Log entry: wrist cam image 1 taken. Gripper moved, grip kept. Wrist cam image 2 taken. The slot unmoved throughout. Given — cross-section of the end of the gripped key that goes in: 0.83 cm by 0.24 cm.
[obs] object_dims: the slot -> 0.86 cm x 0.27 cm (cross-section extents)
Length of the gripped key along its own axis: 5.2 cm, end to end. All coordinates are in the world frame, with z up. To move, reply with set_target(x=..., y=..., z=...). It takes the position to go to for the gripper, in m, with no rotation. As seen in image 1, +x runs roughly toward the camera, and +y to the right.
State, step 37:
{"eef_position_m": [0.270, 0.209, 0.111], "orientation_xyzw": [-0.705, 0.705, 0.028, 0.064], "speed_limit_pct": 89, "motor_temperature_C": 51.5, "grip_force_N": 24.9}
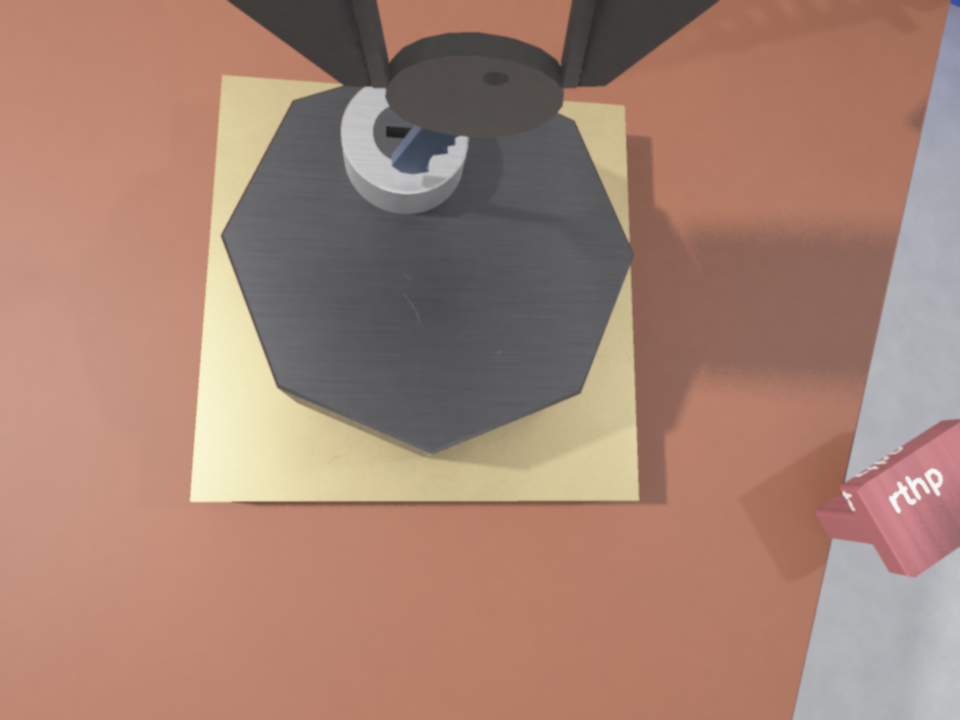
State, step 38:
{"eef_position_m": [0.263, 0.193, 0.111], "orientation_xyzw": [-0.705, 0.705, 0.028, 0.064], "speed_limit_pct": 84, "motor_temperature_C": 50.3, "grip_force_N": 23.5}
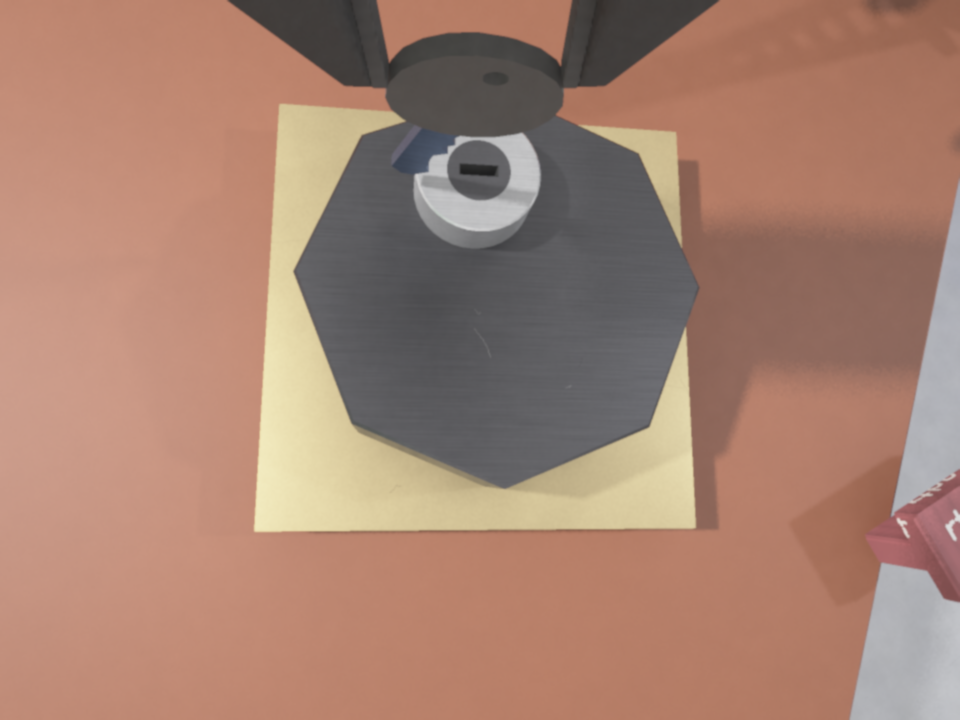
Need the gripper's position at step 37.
[0.270, 0.209, 0.111]
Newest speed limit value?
84%
